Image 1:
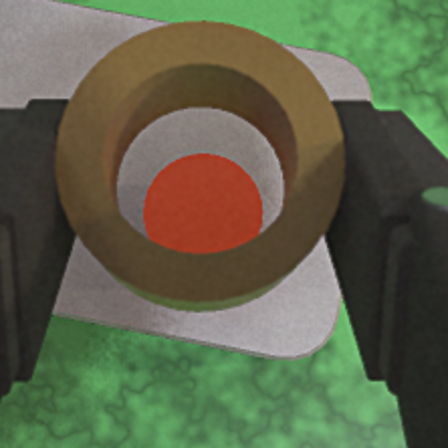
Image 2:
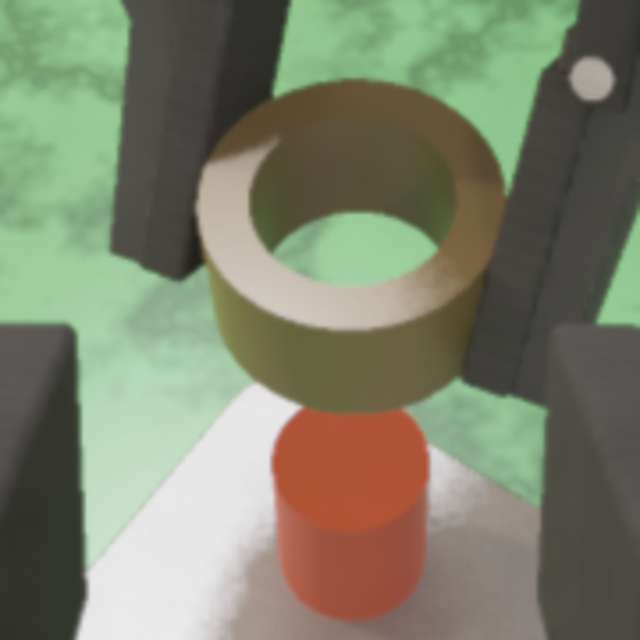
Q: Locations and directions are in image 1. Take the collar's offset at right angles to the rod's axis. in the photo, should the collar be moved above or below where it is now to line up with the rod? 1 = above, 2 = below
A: 1
